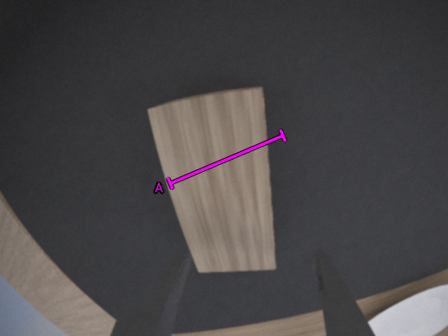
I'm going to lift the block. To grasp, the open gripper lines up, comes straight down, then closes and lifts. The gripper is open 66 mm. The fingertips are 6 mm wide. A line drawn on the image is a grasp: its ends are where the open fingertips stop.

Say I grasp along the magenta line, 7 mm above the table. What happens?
It's held firmly, and lifts cleanly.
